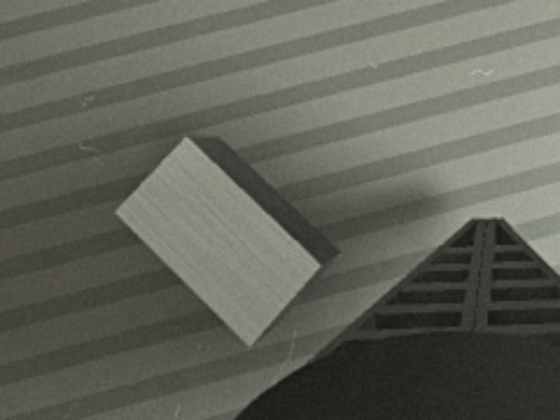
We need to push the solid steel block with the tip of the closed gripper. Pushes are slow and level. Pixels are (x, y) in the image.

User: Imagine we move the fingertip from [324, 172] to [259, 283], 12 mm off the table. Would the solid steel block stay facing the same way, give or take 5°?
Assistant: No
